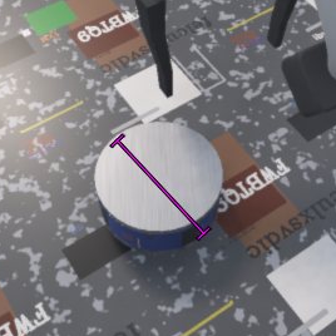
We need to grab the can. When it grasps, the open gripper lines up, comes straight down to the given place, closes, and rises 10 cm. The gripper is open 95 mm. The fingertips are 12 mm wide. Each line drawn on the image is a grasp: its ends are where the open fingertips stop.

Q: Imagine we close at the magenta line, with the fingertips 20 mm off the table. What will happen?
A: It's held firmly, and lifts cleanly.
